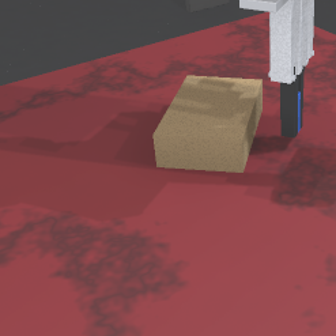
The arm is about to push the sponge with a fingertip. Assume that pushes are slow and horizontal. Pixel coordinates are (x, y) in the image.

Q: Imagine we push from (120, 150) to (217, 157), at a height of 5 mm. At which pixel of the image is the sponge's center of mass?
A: (213, 120)

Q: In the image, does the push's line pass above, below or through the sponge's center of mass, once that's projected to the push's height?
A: Below it

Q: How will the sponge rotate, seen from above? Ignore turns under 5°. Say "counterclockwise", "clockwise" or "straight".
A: counterclockwise
